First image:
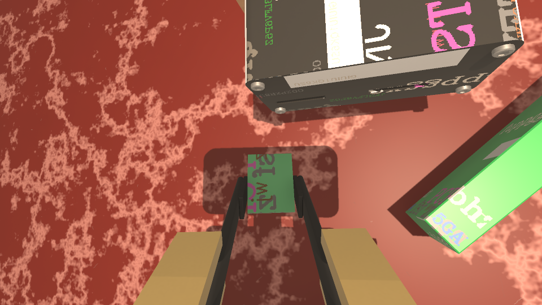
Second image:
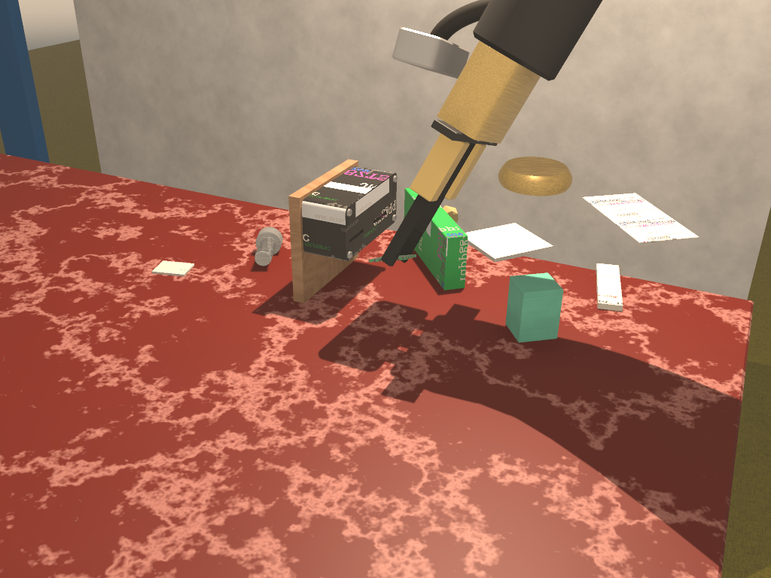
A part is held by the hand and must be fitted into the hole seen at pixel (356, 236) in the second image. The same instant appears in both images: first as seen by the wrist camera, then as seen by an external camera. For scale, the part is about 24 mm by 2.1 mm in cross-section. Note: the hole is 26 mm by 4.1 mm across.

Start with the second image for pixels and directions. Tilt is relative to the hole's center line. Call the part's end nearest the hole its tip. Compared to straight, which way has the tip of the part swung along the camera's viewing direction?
Away from the camera
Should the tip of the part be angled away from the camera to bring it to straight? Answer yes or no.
no
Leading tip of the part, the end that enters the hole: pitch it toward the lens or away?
Toward the lens
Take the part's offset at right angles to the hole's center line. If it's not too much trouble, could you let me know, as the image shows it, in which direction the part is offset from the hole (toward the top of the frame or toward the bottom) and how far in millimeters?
Toward the bottom of the frame, 15.6 mm
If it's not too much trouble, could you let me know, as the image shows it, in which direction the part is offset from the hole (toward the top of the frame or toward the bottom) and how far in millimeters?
Toward the bottom of the frame, 15.6 mm
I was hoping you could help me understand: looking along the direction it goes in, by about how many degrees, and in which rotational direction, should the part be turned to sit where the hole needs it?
17° counterclockwise
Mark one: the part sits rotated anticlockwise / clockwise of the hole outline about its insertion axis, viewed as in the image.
clockwise
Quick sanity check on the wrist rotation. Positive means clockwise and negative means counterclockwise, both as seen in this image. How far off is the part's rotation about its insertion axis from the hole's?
17°
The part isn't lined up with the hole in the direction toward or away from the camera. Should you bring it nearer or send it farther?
Farther
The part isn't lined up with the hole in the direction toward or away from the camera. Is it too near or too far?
Too near
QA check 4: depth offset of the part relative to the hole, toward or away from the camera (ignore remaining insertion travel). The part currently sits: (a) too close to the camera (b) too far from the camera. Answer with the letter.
a
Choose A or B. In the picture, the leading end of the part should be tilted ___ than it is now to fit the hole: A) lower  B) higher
B
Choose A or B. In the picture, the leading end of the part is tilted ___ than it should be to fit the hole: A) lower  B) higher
A
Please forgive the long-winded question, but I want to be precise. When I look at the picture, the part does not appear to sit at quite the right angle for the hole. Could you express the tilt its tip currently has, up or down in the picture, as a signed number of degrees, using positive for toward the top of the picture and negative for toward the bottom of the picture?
-14°
